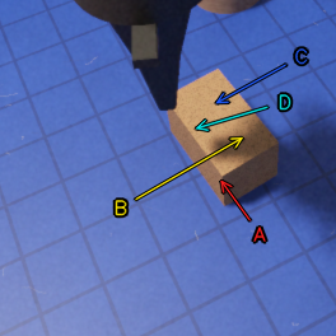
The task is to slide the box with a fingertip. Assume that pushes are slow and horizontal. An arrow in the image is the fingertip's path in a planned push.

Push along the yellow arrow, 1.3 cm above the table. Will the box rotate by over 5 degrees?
Yes
